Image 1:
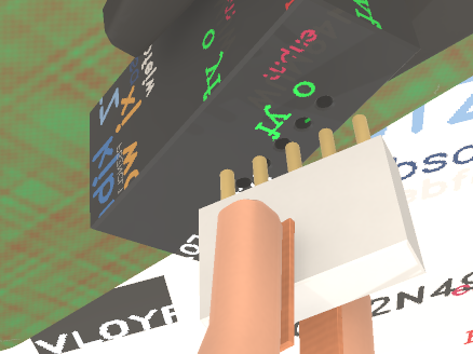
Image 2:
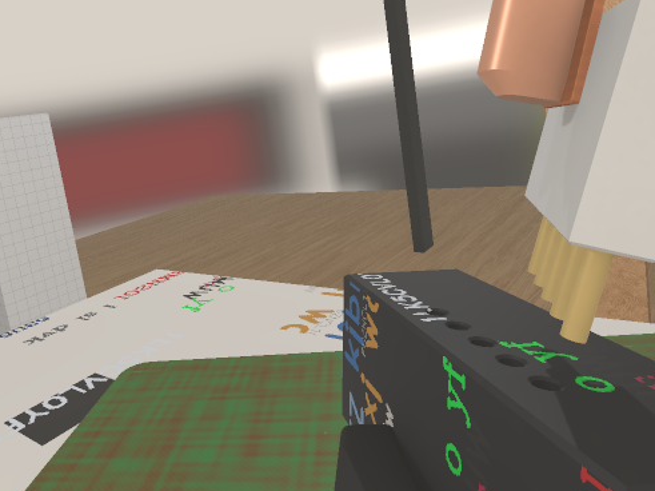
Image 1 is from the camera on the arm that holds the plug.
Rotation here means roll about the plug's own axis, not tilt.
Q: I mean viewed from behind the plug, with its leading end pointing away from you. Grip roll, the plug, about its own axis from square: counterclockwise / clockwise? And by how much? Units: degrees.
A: 16° clockwise
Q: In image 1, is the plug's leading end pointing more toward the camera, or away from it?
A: Away
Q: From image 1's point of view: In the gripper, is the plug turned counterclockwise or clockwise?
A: Clockwise
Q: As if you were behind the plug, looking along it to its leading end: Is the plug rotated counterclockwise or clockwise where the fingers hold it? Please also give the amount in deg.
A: 16° clockwise
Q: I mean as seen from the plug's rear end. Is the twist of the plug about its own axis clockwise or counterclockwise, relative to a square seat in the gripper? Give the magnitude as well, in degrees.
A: 16° clockwise
